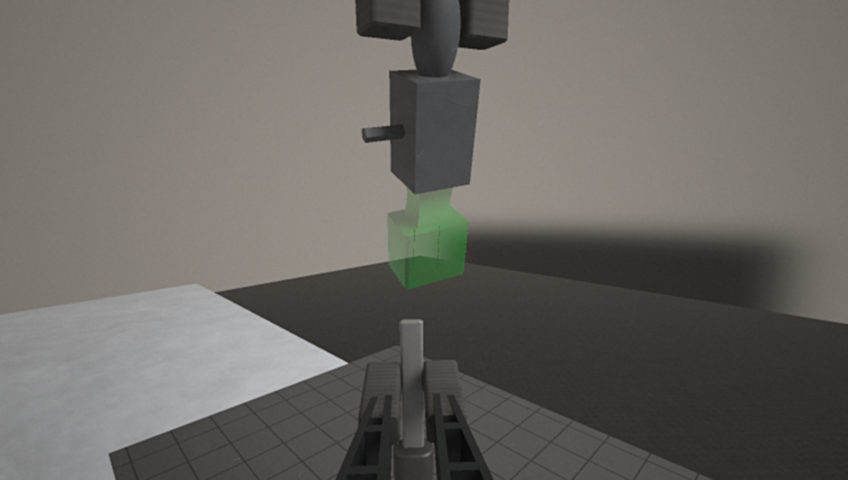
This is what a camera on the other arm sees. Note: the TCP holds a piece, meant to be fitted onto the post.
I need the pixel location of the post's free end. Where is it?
[411, 320]
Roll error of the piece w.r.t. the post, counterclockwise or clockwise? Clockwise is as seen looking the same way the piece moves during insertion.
Counterclockwise
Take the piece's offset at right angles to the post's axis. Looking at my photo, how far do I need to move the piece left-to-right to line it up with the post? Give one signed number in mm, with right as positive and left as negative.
-4.5 mm
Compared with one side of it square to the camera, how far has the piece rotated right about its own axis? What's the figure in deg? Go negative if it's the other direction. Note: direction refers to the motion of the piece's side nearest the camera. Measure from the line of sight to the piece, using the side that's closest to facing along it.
28
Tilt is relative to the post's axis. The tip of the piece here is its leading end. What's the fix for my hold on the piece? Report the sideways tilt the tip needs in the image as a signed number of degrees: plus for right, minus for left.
2°
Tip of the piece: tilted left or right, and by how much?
Left by 2°
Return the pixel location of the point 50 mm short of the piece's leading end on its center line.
[432, 95]
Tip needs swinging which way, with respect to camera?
Toward the camera.
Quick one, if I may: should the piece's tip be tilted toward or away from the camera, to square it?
Toward
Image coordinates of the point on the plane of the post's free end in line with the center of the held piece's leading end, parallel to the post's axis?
[425, 318]
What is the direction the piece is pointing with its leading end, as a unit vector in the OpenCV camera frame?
[-0.03, 0.84, 0.54]
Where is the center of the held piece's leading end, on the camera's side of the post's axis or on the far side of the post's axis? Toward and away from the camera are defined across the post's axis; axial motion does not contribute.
Far side
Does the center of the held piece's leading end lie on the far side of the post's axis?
Yes
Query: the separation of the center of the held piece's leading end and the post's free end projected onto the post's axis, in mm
16.1 mm
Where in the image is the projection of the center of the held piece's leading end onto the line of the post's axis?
[410, 270]
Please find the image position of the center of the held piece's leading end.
[425, 269]
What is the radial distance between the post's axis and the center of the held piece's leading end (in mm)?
4.7 mm
